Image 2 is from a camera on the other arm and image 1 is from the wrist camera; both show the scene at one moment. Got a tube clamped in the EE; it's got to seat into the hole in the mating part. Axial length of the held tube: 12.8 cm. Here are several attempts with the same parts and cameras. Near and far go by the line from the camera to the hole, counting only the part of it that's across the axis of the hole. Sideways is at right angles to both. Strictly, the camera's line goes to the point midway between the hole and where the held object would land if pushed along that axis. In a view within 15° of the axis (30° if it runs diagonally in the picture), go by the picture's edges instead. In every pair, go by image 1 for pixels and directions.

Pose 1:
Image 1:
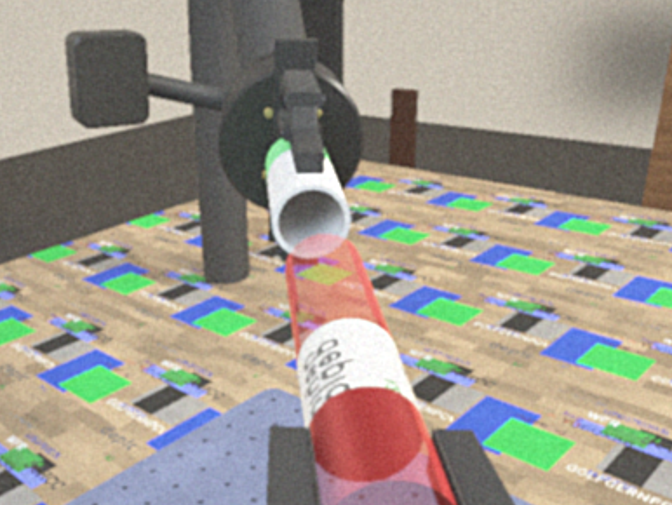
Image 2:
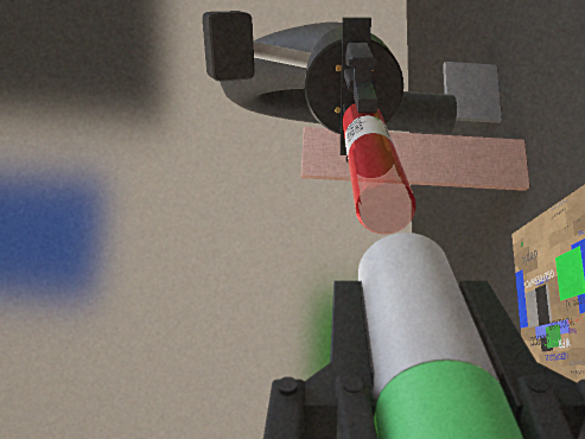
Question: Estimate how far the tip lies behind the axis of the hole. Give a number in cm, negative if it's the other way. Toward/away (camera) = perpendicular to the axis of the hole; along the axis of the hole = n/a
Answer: 0.0
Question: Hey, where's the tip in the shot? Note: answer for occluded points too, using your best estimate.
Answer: (323,269)
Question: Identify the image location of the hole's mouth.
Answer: (311,221)
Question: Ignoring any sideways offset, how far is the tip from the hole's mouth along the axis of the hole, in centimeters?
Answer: 4.9 cm

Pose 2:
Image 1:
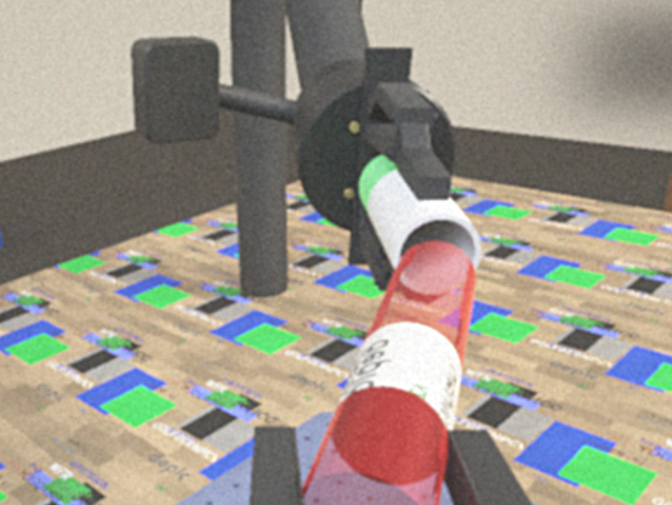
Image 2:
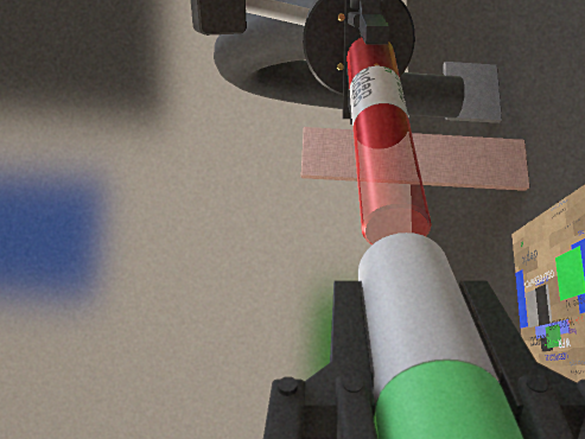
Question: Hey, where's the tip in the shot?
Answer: (435,277)
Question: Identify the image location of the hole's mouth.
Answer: (437,254)
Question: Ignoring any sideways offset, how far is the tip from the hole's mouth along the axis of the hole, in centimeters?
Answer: 2.0 cm

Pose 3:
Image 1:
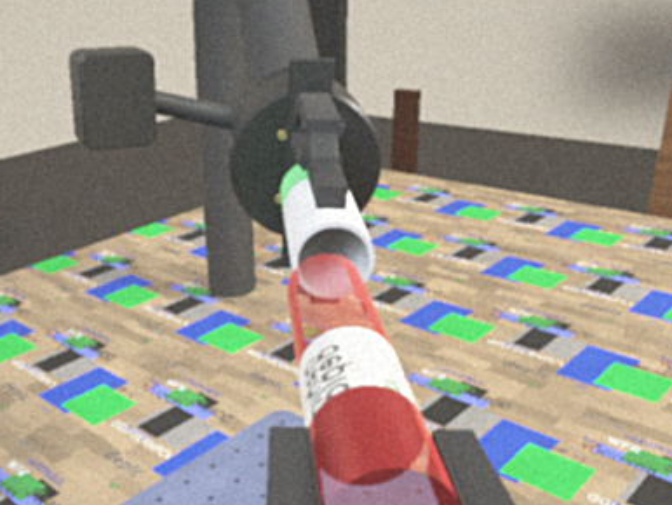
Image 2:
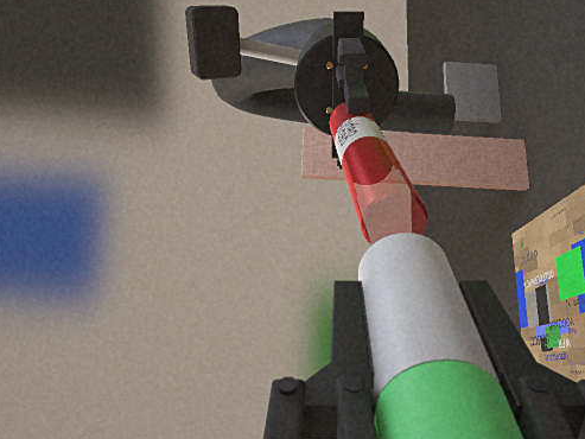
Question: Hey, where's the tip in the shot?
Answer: (324,289)
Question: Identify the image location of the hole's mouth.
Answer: (333,260)
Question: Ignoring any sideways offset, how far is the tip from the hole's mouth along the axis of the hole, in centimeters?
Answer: 2.5 cm
